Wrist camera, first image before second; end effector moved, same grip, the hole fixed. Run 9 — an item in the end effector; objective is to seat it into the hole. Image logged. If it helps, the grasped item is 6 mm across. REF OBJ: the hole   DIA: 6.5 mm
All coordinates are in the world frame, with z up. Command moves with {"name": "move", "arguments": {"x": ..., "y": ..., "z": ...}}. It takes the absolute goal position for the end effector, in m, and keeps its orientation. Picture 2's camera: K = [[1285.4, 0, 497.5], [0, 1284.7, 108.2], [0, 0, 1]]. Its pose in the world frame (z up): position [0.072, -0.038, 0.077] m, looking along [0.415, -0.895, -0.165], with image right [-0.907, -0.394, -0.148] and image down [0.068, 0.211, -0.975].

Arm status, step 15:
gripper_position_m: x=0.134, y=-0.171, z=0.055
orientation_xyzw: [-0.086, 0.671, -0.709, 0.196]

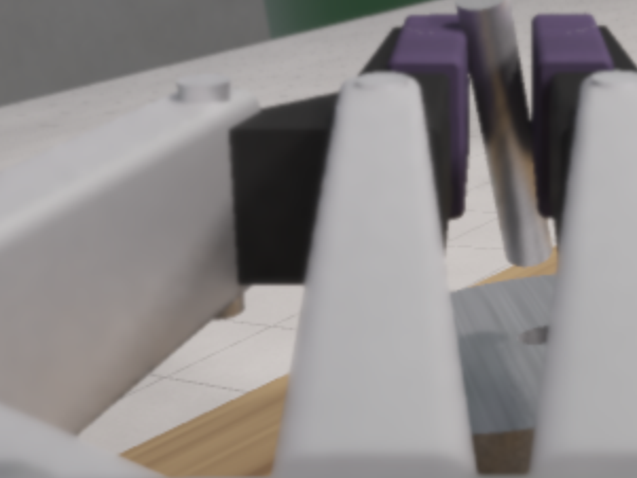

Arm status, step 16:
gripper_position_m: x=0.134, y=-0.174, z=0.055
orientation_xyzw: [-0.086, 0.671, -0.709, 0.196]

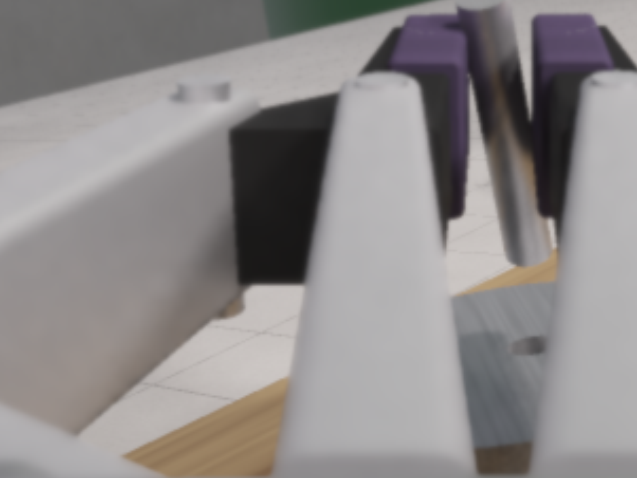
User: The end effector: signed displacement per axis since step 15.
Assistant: x=0.000, y=-0.003, z=0.000
